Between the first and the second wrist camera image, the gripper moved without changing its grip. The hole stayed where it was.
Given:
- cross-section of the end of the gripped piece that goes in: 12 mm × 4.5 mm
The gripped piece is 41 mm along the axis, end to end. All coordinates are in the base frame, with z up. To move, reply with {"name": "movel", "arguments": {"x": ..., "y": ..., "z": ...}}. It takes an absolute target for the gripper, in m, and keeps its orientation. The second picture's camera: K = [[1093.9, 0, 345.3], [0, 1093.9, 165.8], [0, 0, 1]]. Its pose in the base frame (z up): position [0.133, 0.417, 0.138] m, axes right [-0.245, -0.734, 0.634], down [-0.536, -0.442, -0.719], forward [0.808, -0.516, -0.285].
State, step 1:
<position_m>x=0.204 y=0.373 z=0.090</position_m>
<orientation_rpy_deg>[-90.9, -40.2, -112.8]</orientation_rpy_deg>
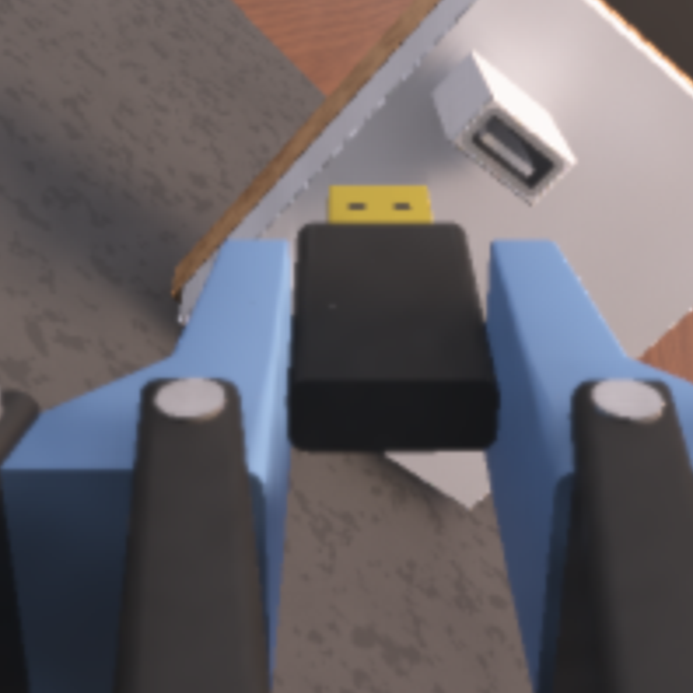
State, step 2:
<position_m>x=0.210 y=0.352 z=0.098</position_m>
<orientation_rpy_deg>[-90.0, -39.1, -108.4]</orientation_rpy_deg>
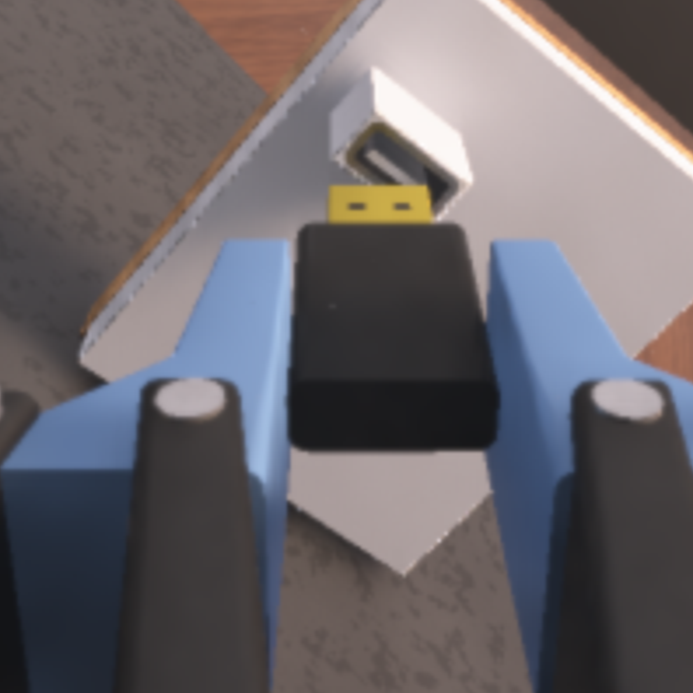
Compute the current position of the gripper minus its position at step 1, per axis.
x=0.006 y=-0.021 z=0.008

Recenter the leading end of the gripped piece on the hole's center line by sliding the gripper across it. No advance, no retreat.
{"name": "movel", "arguments": {"x": 0.209, "y": 0.349, "z": 0.100}}
